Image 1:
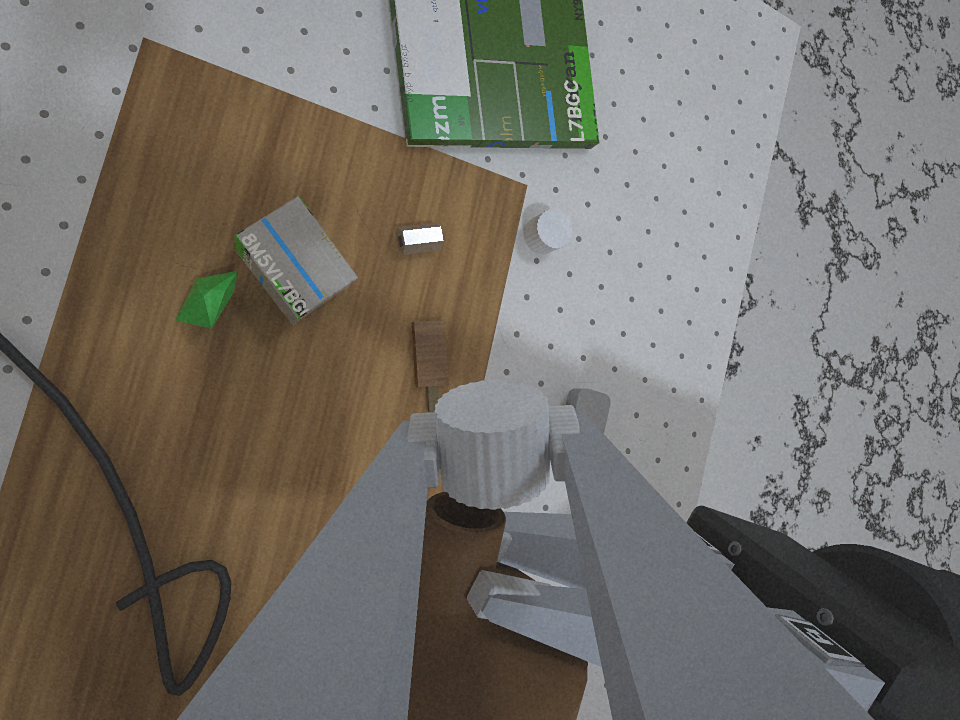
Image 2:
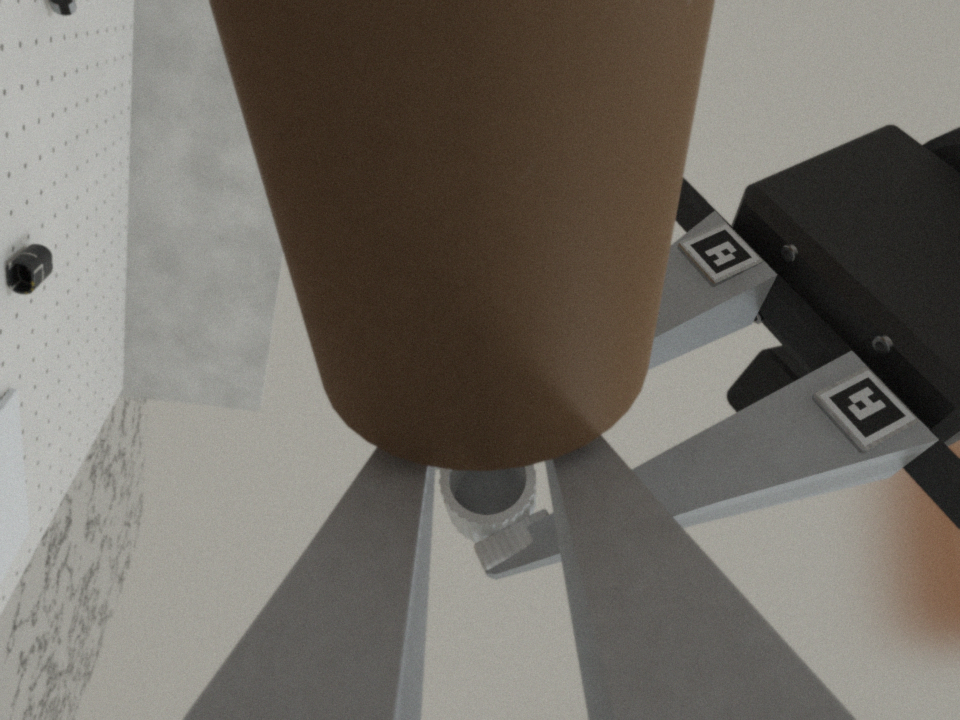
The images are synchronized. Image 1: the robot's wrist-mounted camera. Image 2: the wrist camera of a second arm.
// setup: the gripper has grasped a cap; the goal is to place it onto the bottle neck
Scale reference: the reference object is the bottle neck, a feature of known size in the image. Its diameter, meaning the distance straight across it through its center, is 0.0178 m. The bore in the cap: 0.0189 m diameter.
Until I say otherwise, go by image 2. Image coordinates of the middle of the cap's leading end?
(487, 476)
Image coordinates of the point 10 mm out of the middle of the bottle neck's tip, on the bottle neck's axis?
(490, 463)
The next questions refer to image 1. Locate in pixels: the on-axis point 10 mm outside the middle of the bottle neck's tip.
(474, 468)
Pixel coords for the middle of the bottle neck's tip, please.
(466, 510)
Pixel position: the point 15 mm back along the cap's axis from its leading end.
(492, 415)
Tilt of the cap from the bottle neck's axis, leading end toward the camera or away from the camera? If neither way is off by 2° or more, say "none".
Away
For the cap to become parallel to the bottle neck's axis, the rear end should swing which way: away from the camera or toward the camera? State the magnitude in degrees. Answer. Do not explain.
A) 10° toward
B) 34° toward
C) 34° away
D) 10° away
D
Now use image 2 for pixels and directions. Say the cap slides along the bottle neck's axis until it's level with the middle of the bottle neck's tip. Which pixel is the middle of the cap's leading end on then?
(486, 456)
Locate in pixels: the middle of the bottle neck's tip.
(488, 437)
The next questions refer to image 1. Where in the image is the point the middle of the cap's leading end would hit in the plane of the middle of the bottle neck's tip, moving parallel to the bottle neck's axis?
(488, 507)
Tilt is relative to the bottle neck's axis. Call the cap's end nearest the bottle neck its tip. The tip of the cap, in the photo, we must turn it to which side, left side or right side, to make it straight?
left
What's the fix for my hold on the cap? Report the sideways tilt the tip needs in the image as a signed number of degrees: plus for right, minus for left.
-13°
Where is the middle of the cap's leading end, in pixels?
(495, 476)
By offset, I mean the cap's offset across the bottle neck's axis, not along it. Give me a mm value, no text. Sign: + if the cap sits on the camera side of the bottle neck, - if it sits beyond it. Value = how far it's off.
-3.7
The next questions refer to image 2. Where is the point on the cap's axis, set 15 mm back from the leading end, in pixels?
(490, 497)
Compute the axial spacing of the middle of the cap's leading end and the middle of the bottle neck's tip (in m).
0.0076 m
